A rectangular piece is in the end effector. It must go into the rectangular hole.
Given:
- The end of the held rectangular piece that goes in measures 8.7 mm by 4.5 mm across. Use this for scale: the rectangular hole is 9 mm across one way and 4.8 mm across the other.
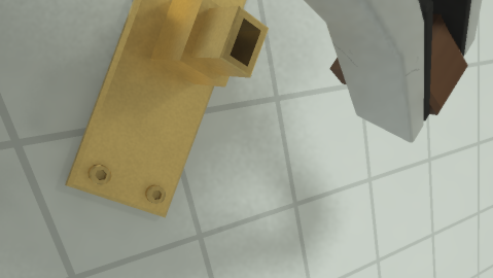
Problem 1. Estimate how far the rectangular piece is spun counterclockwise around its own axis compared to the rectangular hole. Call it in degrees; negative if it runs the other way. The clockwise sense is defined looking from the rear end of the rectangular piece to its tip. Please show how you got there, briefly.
Across its tip, its midline runs from (336, 76) to (356, 44)
Matched to the rectangular hole, that would run from (339, 79) to (354, 41)
So it's rolled about 13° clockwise
Answer: -13
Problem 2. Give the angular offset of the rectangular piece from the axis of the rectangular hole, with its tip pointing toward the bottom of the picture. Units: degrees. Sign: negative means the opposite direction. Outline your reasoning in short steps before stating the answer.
Tip at (346, 60)
20 mm back along its center line: (411, 64)
If it were straight, that would be at (412, 62)
The difference has a component of 2.5 px toward the bottom of the picture
At about 5.61 px/mm, that's 2.5 / 5.61 = 0.4 mm
Its rear end leans asin(0.4 / 20) = 1° that way, so its tip points toward the top of the picture
Answer: -1
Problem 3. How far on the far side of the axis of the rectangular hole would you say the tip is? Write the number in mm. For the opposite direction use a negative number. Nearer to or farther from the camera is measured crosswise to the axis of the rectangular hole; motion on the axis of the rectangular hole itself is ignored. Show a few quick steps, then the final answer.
Tip at (346, 60), rectangular hole at (245, 42)
Gap along the axis ≈ 23.7 mm
Pushed straight in, it lands at (284, 58)
Its miss has a component of 37.3 px to the far side
Scale that way ≈ 3.69 px/mm
Offset = 37.3 / 3.69 = 10.1 mm
Answer: 10.1
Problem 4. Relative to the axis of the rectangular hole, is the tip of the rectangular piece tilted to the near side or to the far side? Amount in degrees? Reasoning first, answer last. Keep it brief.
Tip at (346, 60)
20 mm back along its center line: (411, 64)
If it were straight, that would be at (412, 62)
The difference has a component of 1.6 px to the near side
At about 3.55 px/mm, that's 1.6 / 3.55 = 0.5 mm
Its rear end leans asin(0.5 / 20) = 1° that way, so its tip points to the far side
Answer: far side, 1 degree
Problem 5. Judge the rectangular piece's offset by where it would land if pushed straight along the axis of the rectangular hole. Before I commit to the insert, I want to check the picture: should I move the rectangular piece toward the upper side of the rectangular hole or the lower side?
Move it toward the upper side in the picture.
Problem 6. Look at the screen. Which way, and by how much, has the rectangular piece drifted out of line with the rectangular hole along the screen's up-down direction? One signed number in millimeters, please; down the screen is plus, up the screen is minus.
+3.4 mm
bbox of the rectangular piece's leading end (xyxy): [329, 36, 362, 83]
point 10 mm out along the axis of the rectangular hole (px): (269, 42)
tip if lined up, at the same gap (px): (307, 42)
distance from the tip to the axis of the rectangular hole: 10.7 mm
